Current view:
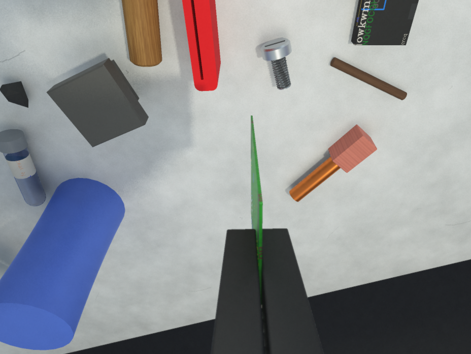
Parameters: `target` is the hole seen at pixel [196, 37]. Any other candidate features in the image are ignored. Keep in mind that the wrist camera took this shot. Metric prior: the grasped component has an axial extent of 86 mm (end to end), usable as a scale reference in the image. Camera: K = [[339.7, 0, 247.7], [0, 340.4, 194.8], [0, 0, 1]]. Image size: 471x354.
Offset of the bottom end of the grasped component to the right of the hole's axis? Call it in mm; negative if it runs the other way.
39.3
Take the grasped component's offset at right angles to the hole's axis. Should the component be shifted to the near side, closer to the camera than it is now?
Yes
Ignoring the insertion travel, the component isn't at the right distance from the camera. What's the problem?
It's too far from the camera.
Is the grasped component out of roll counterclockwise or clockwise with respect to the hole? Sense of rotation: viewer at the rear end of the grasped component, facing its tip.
clockwise
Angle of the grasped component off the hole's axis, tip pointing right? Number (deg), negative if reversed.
2
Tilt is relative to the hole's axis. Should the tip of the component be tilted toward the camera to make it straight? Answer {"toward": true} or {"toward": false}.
{"toward": true}
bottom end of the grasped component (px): (251, 168)
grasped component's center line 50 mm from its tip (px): (255, 219)
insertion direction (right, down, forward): [-0.01, -0.64, 0.77]
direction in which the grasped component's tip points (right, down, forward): [-0.02, -0.46, 0.89]
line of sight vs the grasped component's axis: 23 degrees
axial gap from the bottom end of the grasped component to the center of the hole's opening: 91.4 mm
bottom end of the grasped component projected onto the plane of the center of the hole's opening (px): (249, 94)
